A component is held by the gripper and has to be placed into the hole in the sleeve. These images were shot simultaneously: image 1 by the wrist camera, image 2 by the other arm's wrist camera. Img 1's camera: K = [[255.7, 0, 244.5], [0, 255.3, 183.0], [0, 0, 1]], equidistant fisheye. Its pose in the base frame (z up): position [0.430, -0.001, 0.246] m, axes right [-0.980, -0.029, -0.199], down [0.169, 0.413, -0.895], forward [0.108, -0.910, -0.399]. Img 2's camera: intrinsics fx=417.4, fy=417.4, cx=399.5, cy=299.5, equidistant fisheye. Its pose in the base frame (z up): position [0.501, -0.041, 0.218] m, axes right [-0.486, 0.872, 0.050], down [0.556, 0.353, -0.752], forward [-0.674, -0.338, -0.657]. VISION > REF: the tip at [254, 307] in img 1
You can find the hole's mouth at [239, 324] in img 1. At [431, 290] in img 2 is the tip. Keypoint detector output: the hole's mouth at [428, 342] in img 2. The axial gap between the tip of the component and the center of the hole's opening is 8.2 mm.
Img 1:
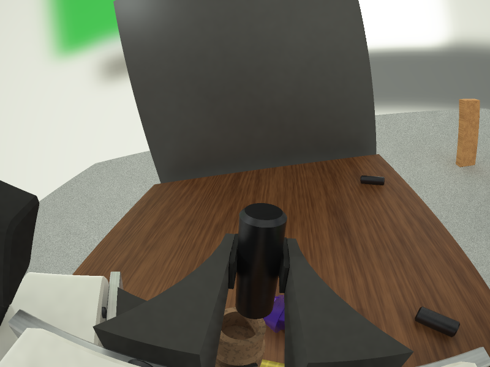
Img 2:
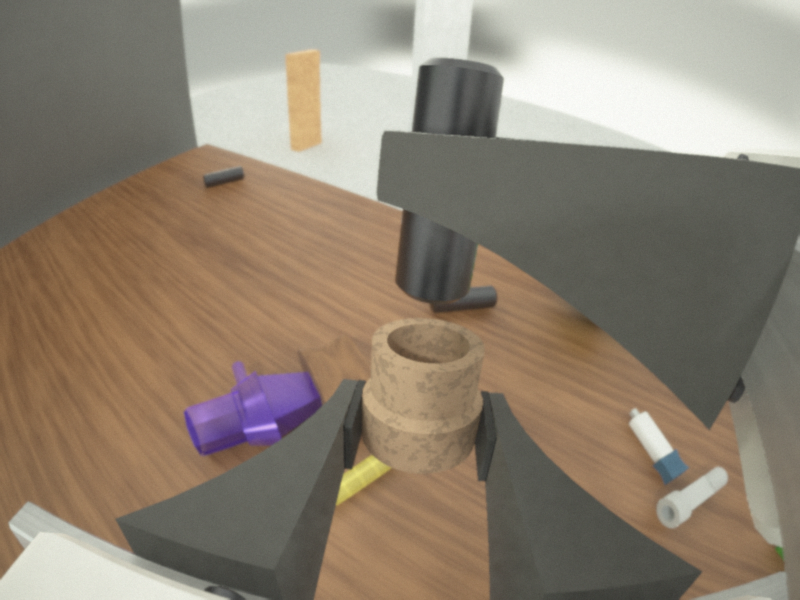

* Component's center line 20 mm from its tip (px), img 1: [258, 268]
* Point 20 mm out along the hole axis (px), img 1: [244, 287]
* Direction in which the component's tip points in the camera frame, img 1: [-0.05, 0.94, 0.35]
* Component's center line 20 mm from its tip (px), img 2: [446, 186]
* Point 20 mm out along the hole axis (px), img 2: [438, 236]
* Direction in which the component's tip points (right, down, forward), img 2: [-0.10, 0.89, 0.45]
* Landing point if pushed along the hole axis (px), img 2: [427, 329]
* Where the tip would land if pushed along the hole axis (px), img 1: [251, 321]

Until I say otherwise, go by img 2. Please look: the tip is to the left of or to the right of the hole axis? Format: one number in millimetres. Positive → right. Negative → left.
-0.4

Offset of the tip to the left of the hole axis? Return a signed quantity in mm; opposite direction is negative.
0.4

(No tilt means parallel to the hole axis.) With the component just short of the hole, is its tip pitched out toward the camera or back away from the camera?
Back away from the camera

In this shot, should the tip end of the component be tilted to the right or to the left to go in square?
It should be tilted to the right.

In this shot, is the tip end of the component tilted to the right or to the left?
It's tilted to the left.

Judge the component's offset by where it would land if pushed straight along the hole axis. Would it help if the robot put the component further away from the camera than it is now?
No

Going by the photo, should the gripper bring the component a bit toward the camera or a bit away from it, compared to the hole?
A bit toward the camera, 5.3 mm.

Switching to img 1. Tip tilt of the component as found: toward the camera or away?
As found, the tip is tilted 4° away from the camera.

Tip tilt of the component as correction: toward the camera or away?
As correction, the tip should be tilted 4° toward the camera.

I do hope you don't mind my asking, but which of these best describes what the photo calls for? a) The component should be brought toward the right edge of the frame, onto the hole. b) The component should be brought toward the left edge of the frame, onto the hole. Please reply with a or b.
b

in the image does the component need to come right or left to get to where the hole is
left
